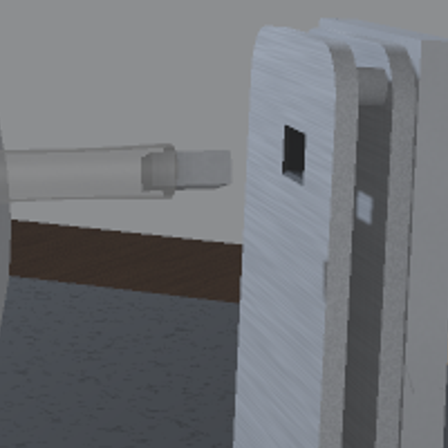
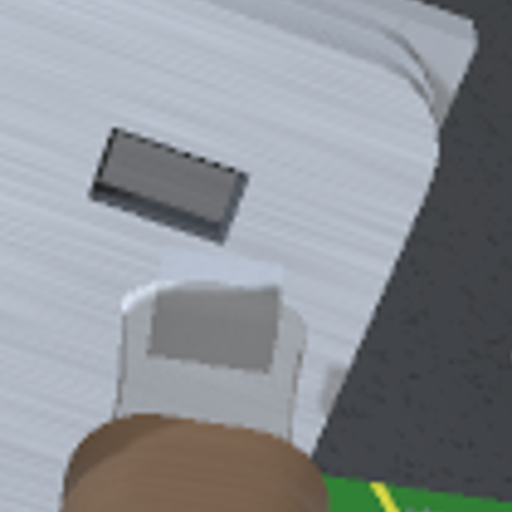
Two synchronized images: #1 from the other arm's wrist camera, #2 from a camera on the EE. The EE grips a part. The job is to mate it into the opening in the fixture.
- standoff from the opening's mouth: 11 mm
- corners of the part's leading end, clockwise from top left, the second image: (166, 246), (279, 263), (271, 308), (160, 290)
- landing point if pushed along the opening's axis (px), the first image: (302, 171)

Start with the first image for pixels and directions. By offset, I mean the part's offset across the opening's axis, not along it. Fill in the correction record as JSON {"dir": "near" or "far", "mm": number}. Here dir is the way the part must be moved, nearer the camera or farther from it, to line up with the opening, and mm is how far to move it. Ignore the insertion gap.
{"dir": "far", "mm": 5}

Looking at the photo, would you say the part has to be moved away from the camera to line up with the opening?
Yes
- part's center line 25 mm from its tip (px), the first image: (37, 175)
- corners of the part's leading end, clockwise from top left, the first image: (218, 156), (230, 150), (232, 183), (219, 187)
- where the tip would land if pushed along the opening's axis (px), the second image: (222, 223)

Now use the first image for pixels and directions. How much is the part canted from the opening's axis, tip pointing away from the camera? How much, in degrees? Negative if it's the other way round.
-1.2
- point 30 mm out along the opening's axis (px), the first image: (76, 149)
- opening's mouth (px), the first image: (293, 154)

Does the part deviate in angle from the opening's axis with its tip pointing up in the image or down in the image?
up
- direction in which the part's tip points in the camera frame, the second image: [0.06, -0.62, 0.78]
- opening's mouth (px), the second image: (168, 186)
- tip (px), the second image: (219, 277)
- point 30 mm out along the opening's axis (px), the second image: (151, 349)
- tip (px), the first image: (225, 169)
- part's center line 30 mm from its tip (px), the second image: (197, 474)

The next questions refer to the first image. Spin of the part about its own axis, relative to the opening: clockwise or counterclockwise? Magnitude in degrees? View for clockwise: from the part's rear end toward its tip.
counterclockwise, 11.3°

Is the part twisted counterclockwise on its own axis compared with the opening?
yes
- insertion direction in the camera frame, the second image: [0.03, -0.58, 0.81]

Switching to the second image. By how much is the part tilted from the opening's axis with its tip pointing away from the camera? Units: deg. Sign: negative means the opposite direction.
-2.6

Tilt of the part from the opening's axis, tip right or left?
right

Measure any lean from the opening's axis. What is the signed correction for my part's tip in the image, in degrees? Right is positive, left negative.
-1.6°
